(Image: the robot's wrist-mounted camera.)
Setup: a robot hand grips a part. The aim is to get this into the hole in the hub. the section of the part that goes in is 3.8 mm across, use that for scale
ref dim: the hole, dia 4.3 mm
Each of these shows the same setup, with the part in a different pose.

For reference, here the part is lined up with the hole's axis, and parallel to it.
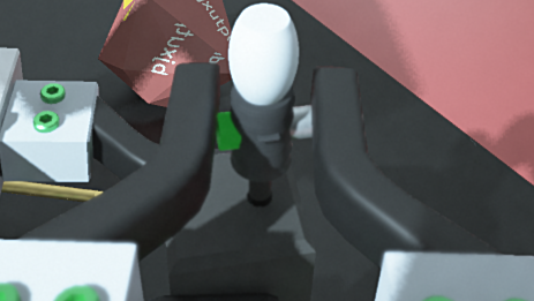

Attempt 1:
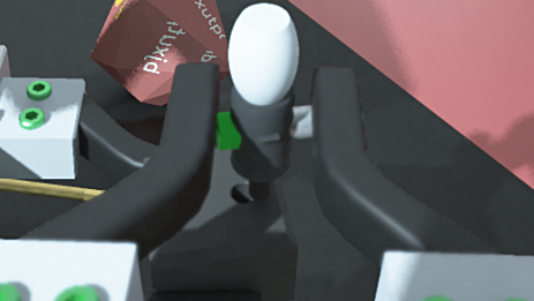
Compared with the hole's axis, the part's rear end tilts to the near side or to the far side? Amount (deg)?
0°
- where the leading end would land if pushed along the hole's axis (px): (259, 194)
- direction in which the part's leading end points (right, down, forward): [-0.03, 0.81, 0.58]

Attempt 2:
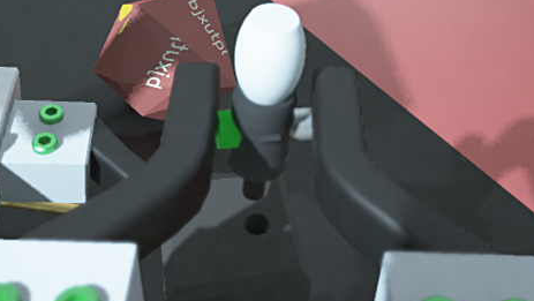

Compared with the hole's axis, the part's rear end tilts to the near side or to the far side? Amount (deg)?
0°
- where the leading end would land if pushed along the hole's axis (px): (251, 215)
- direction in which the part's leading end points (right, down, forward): [-0.09, 0.81, 0.57]

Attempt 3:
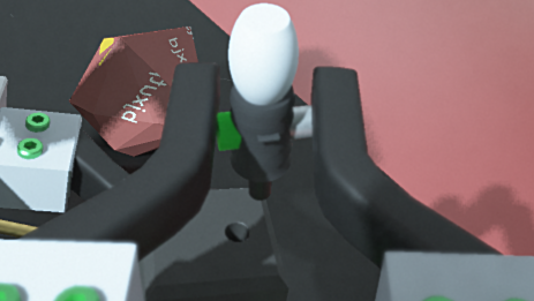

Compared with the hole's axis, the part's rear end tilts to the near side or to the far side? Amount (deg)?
near side, 7°
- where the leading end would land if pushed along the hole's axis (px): (252, 234)
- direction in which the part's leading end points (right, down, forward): [-0.03, 0.81, 0.58]

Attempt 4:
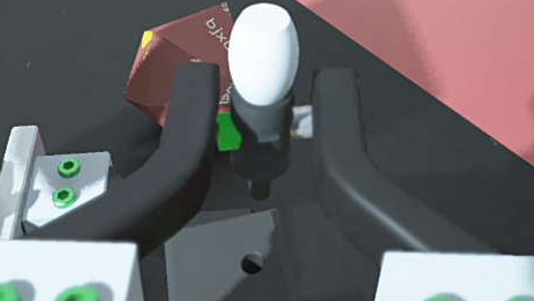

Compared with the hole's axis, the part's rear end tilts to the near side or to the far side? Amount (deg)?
far side, 1°
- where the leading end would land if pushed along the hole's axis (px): (269, 261)
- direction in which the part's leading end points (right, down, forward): [-0.03, 0.81, 0.58]

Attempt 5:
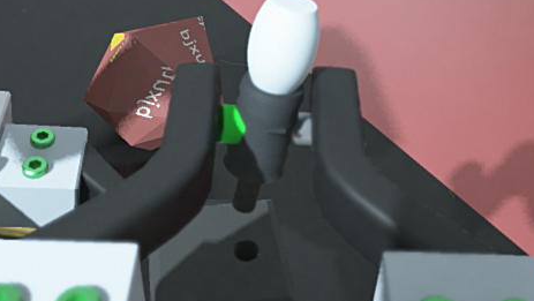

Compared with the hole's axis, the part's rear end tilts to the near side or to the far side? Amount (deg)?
far side, 9°
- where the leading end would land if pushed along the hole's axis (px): (239, 252)
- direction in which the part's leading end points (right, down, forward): [-0.21, 0.90, 0.38]

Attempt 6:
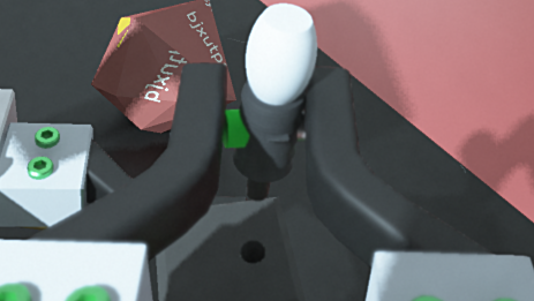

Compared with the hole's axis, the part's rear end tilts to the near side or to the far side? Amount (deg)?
far side, 1°
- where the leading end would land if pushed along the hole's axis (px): (255, 227)
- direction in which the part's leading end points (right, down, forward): [-0.13, 0.82, 0.57]

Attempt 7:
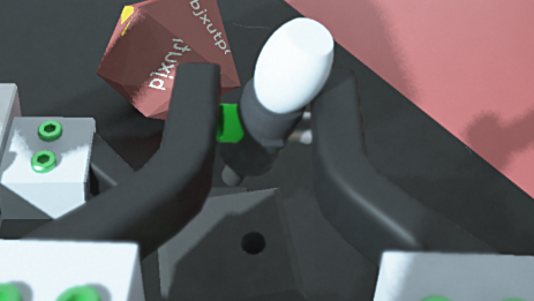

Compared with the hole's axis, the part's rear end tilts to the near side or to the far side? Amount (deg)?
near side, 6°
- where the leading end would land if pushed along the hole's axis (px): (232, 211)
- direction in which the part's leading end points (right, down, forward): [-0.33, 0.69, 0.64]
